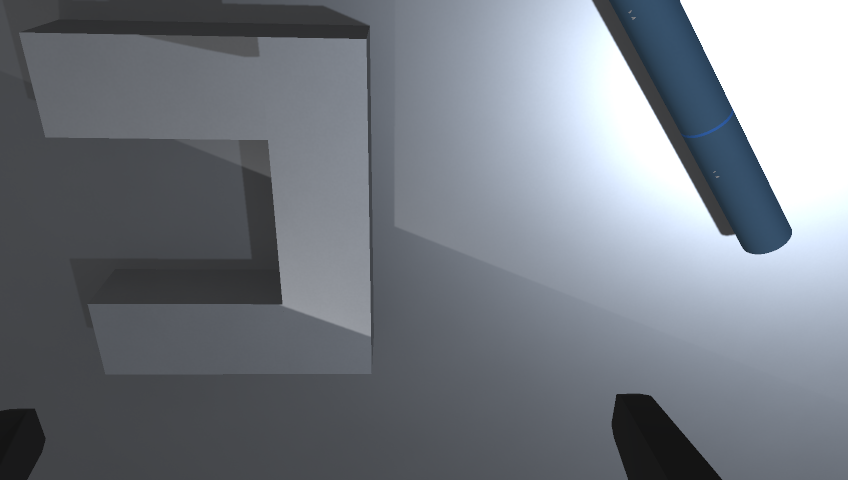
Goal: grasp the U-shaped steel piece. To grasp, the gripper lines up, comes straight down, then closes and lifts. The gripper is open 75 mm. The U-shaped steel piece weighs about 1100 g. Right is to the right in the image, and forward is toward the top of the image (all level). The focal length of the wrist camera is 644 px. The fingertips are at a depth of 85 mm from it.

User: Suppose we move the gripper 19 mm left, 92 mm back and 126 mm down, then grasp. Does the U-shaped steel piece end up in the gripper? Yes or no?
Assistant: No

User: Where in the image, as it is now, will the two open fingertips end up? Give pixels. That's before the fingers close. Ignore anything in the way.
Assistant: [226, 371] and [430, 366]
